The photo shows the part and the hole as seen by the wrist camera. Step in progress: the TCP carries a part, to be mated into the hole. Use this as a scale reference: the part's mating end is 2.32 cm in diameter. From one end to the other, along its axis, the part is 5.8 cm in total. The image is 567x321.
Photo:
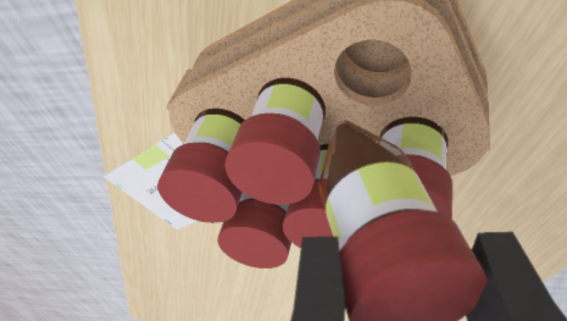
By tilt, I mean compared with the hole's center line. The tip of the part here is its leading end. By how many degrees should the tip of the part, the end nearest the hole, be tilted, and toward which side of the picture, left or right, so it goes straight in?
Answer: 22° to the right
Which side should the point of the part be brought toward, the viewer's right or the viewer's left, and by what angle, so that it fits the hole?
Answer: The viewer's right, 22°
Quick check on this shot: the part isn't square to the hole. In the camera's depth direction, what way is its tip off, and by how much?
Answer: Away from the camera, 8°
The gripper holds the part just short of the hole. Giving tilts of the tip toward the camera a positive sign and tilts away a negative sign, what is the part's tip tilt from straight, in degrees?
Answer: -8°
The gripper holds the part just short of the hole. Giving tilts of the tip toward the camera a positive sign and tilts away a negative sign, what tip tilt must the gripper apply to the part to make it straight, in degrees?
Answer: +8°
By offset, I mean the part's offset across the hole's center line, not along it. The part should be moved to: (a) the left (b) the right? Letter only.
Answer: b
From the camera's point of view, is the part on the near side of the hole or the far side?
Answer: The near side.
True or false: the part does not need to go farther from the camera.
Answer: False
